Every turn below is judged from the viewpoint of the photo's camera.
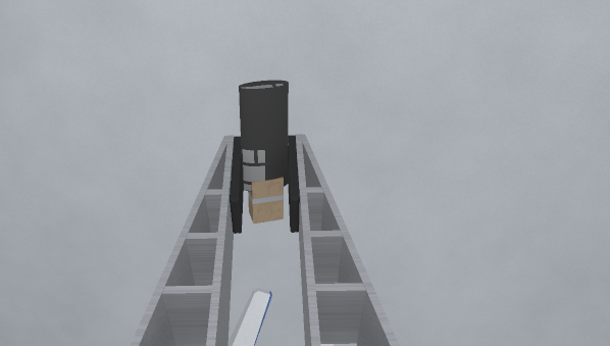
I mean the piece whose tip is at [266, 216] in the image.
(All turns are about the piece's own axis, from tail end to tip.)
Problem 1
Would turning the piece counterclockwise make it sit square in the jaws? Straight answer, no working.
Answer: No
